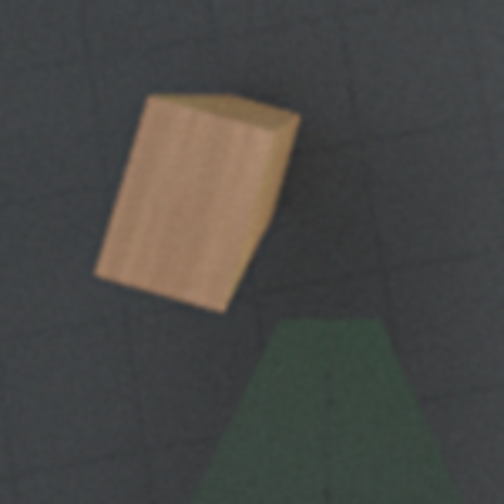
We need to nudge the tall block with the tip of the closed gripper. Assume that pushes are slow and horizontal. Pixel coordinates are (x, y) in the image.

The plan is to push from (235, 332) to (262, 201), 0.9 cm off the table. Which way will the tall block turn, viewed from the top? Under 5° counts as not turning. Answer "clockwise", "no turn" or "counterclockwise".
counterclockwise
